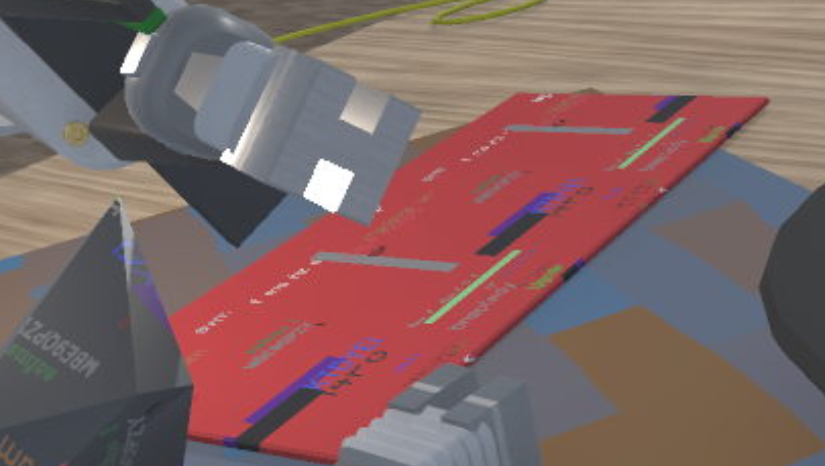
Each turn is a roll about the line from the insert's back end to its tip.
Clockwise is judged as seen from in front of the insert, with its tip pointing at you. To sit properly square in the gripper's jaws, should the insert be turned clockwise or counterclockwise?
Clockwise
